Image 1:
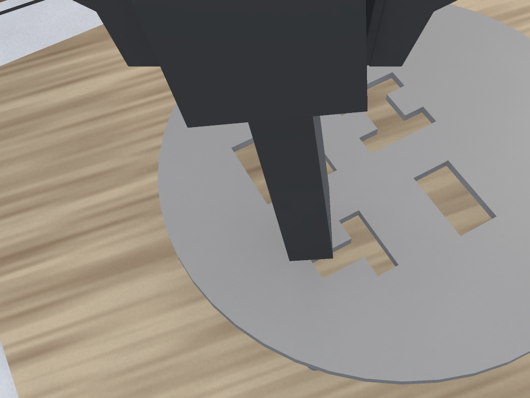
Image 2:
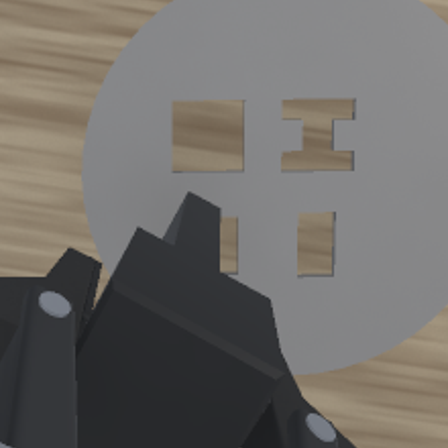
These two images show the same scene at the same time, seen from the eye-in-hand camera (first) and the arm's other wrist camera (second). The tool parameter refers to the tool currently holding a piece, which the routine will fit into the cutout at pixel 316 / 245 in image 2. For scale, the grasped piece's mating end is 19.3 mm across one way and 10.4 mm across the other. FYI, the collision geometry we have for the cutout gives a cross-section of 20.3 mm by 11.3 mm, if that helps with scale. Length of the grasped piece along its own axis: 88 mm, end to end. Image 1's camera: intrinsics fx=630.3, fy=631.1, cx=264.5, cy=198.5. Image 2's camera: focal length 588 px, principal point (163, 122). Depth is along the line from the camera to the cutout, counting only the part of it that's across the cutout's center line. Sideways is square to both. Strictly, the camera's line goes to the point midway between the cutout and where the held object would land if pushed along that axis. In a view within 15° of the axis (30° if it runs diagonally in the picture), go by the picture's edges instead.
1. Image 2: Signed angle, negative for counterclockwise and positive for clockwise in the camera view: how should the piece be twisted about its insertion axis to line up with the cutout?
-28.4°

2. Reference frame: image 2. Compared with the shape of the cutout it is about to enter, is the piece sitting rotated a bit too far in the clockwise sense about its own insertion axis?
Yes

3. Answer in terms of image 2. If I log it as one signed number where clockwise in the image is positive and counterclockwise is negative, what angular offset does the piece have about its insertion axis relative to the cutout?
28.4°

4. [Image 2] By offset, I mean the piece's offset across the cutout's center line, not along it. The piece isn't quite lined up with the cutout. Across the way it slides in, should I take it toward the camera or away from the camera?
away

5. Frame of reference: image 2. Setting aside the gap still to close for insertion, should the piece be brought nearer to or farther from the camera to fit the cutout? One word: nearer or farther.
farther

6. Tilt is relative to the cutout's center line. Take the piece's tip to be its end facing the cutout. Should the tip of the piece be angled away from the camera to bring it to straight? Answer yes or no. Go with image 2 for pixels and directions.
no

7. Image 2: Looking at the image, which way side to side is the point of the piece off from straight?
Right

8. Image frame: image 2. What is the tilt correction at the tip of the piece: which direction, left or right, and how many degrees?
Left, 5.0°

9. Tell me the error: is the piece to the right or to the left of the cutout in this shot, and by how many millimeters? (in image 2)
To the left, 31 millimeters

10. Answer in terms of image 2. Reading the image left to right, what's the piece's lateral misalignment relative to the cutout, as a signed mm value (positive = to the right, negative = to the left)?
-31 mm

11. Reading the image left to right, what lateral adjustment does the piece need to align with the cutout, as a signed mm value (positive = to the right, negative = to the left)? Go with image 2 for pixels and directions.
+31 mm
